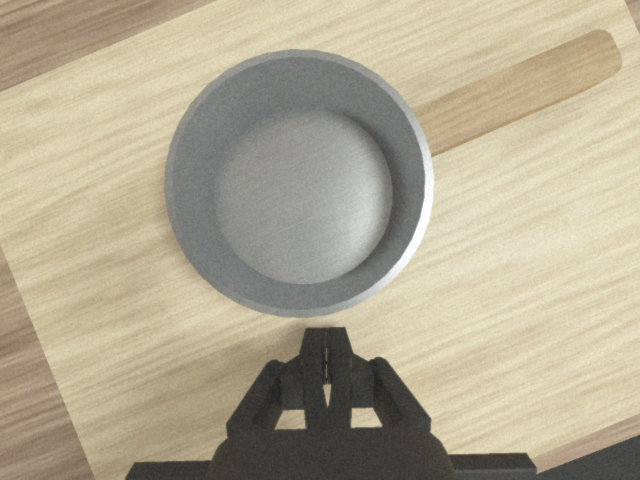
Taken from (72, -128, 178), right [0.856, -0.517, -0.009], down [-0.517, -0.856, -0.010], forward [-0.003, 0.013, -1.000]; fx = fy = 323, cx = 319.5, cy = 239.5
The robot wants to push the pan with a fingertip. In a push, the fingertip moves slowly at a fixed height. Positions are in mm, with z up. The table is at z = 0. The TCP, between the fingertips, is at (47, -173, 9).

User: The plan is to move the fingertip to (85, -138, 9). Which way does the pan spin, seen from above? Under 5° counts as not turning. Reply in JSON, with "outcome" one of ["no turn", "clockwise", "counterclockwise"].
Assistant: {"outcome": "counterclockwise"}

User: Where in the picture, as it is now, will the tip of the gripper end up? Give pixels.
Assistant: (354, 247)

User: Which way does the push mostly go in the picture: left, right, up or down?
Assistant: up

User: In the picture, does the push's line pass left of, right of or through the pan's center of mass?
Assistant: Right of it

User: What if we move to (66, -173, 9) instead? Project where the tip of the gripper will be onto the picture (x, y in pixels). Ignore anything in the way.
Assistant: (356, 323)

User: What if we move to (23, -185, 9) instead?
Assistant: (299, 385)
